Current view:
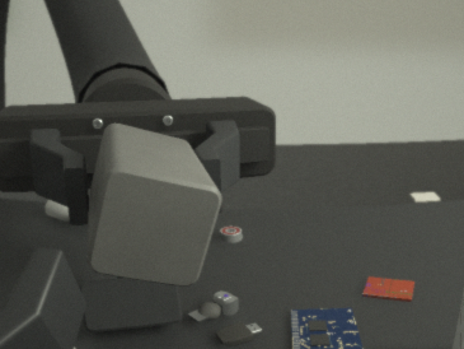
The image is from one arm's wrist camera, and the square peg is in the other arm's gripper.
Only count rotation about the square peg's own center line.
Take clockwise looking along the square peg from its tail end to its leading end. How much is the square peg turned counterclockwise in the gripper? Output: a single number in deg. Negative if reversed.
17
